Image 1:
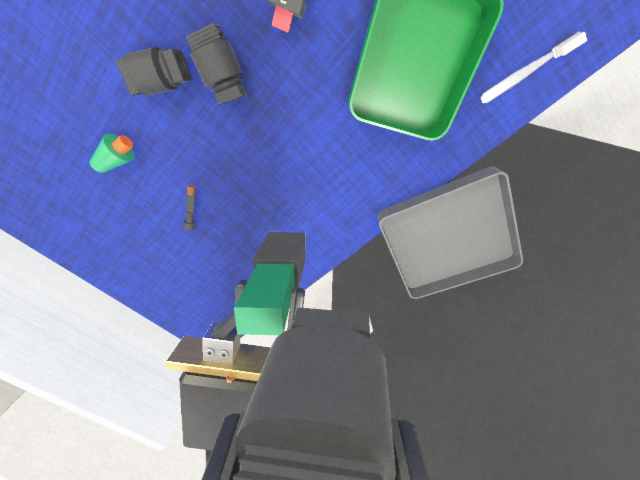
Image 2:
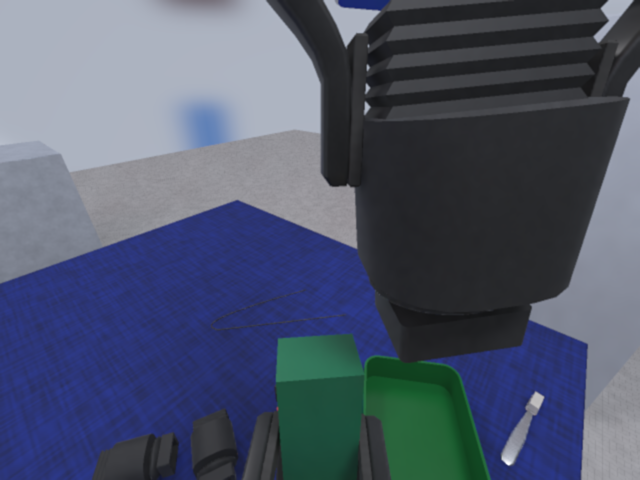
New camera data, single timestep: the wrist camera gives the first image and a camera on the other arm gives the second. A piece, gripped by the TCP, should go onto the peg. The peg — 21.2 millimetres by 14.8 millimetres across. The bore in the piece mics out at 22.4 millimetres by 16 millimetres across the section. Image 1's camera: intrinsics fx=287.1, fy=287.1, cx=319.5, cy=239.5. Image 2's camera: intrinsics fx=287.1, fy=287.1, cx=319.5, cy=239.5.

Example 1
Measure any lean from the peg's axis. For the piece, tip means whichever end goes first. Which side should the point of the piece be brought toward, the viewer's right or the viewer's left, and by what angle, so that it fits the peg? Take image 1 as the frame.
The viewer's left, 5°

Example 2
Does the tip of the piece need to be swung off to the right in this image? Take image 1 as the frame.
No.

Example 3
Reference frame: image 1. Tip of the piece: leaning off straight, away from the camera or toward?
Toward

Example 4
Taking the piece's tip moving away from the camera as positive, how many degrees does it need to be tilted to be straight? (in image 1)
3°

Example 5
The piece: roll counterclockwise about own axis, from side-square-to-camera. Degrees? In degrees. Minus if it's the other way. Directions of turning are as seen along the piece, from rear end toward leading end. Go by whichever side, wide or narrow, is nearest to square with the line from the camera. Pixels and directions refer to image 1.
5

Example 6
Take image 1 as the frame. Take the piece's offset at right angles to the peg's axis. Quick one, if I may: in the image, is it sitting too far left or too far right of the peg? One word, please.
right

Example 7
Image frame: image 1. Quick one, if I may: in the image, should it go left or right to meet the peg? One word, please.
left

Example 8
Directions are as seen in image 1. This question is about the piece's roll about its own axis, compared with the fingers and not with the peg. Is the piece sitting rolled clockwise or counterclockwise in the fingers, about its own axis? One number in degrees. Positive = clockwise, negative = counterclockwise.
0

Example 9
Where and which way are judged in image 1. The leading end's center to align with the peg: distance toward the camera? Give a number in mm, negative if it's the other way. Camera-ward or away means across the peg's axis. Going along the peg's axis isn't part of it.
-7.1
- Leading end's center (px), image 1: (332, 332)
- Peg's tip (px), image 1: (258, 321)
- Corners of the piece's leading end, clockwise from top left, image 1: (296, 306), (369, 312), (365, 356), (298, 349)
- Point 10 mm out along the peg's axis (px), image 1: (253, 336)
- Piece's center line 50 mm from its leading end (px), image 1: (313, 464)
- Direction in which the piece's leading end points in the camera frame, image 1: [0.13, -0.41, 0.90]
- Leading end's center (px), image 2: (440, 321)
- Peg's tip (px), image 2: (318, 355)
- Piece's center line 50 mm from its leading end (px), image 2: (462, 119)
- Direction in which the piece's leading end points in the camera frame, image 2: [0.09, 0.90, 0.42]
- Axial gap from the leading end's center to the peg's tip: 7.2 mm
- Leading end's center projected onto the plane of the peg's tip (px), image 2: (436, 343)
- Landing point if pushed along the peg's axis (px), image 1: (332, 321)
